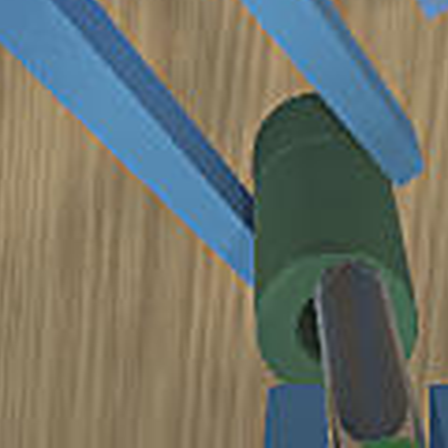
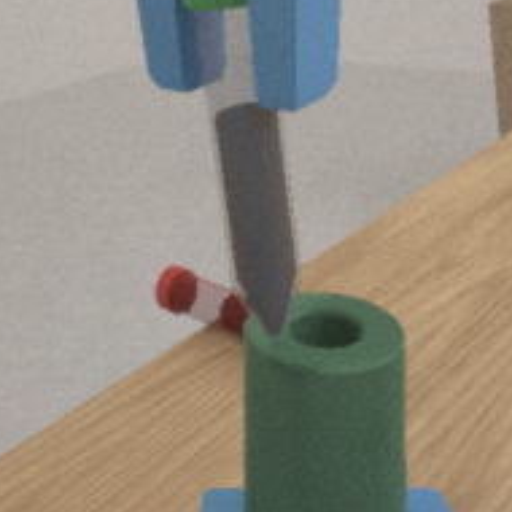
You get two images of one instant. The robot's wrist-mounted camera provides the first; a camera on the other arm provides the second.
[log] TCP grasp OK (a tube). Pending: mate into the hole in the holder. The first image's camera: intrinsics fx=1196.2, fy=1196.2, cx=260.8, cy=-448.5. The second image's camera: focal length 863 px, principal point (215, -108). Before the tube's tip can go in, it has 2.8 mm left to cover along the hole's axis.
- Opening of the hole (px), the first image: (337, 327)
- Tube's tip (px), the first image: (346, 266)
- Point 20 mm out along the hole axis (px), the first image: (349, 446)
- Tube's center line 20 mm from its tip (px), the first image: (361, 346)
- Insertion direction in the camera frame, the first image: [-0.02, -0.10, 1.00]
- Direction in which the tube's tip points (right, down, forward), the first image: [-0.02, 0.11, 0.99]
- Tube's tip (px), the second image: (274, 336)
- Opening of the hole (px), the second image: (323, 327)
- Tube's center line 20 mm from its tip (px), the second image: (256, 199)
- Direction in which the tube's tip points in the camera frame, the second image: [0.13, 0.98, 0.15]
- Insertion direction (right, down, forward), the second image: [0.00, 1.00, -0.01]
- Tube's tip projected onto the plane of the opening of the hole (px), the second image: (274, 357)
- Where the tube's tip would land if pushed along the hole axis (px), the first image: (344, 252)
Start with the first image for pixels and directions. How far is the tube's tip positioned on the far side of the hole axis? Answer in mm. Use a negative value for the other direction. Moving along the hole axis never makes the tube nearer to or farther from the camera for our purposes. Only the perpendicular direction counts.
-11
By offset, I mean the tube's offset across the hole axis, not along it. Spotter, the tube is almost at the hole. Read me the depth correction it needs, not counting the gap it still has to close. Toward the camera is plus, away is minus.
-11 mm
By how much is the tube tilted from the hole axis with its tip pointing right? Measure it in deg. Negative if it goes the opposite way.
-2
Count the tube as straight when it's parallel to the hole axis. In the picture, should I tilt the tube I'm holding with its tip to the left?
No
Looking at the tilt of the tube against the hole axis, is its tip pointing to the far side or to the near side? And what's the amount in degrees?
12° to the far side
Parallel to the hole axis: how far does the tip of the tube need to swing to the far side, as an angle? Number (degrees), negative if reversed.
-12
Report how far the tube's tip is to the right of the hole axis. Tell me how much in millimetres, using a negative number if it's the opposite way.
+2
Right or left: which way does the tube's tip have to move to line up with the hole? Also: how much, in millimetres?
2 mm left
